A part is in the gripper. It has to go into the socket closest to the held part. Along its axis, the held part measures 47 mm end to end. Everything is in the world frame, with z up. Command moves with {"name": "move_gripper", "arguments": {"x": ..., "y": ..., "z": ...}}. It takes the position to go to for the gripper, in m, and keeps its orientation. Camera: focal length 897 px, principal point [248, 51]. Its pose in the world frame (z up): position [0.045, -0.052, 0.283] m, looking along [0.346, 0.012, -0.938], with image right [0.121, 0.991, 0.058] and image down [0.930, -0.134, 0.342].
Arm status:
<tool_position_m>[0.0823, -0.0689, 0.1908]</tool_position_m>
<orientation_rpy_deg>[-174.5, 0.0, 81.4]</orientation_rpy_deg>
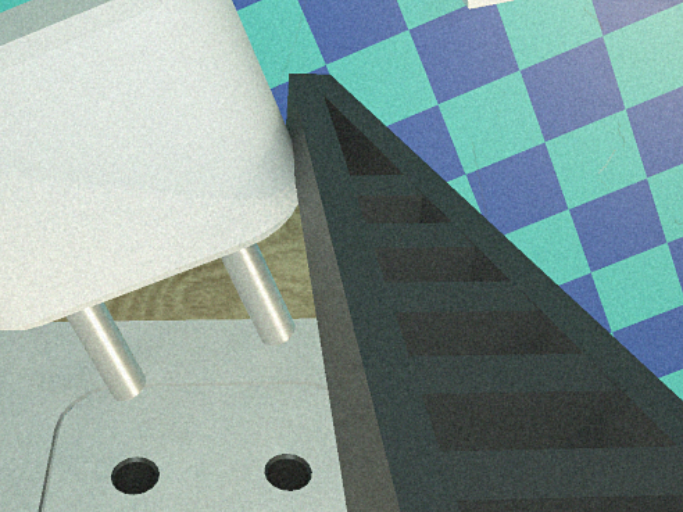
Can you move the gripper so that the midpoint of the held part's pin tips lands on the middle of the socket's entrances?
{"name": "move_gripper", "arguments": {"x": 0.0989, "y": -0.0703, "z": 0.1910}}
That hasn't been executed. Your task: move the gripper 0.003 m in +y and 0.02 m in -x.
{"name": "move_gripper", "arguments": {"x": 0.0623, "y": -0.0659, "z": 0.1908}}
